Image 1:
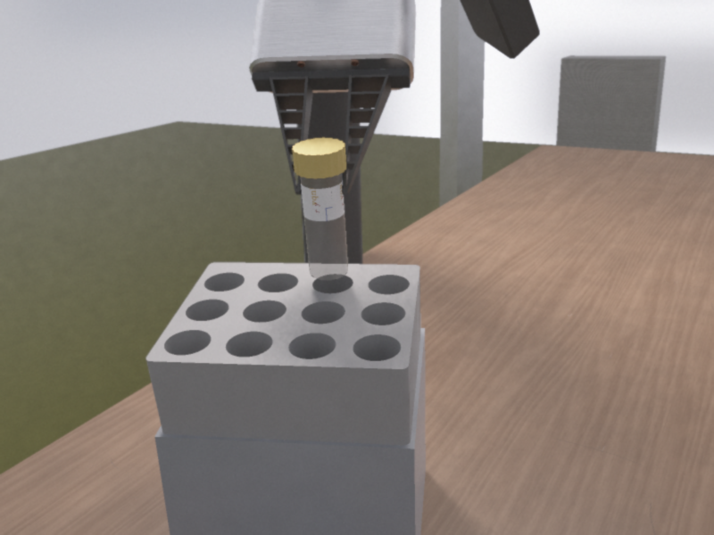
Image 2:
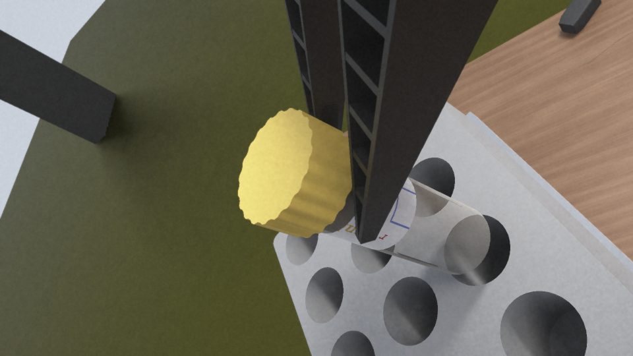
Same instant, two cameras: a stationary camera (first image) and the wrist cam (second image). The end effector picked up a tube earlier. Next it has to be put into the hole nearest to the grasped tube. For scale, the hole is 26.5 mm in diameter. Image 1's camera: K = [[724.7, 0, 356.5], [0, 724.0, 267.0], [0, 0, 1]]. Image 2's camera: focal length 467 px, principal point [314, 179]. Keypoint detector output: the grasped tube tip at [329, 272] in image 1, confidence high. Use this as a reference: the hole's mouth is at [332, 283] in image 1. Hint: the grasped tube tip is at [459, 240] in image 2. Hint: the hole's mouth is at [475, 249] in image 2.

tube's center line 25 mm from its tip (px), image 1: [326, 236]
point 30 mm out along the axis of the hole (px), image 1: [329, 241]
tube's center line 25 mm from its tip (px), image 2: [416, 223]
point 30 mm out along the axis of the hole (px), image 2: [426, 228]
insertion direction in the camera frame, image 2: [0.74, 0.32, 0.60]
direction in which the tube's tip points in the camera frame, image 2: [0.75, 0.30, 0.59]
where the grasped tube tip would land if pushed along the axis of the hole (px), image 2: [472, 245]
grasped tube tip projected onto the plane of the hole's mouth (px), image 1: [329, 283]
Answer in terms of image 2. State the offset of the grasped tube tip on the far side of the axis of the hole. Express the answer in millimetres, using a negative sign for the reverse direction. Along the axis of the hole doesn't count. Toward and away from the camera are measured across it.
1.7
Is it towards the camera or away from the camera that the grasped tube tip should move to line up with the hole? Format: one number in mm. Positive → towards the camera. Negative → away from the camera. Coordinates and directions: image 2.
1.7
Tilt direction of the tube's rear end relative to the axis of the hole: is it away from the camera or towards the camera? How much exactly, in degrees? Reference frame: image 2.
0°
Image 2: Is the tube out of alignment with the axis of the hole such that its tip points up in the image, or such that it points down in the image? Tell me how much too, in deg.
1° up
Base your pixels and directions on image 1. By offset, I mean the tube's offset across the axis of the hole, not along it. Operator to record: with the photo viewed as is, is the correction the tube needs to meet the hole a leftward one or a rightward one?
Rightward
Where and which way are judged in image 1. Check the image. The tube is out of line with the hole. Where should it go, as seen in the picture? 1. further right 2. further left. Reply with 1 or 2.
1
